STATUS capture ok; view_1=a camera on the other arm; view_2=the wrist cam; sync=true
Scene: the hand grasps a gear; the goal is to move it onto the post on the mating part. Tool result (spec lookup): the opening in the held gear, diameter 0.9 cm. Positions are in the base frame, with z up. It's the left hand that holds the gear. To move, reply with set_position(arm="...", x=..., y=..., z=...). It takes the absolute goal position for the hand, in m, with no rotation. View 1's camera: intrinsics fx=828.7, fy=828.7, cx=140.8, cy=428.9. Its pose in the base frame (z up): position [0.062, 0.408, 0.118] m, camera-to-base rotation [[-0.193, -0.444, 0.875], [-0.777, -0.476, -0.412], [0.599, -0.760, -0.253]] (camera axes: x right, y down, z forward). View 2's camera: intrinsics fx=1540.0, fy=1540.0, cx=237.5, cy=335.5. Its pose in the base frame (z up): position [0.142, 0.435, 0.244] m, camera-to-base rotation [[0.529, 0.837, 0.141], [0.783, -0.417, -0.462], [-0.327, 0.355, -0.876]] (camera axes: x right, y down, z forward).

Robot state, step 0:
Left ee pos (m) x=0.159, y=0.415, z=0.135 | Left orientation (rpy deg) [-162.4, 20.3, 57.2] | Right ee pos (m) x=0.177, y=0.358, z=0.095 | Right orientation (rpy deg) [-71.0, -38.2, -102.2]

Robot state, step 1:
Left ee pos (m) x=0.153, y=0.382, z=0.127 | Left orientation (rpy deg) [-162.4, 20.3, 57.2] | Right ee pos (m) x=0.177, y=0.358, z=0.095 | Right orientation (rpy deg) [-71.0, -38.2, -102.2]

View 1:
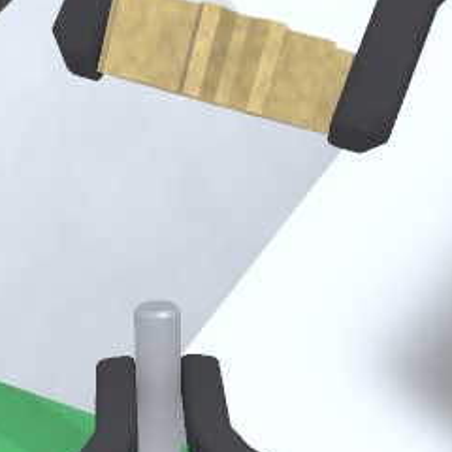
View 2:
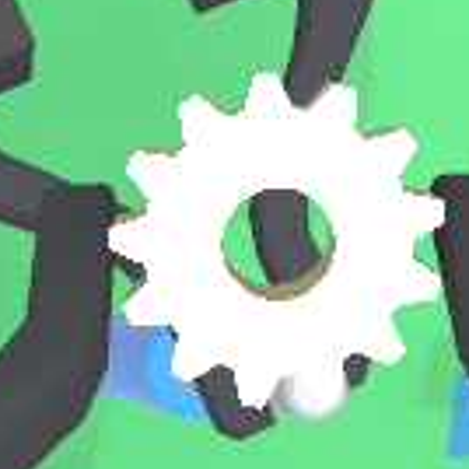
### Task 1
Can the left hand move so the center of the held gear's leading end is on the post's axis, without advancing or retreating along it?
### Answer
set_position(arm="left", x=0.172, y=0.384, z=0.125)

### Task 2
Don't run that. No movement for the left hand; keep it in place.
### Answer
set_position(arm="left", x=0.153, y=0.382, z=0.127)
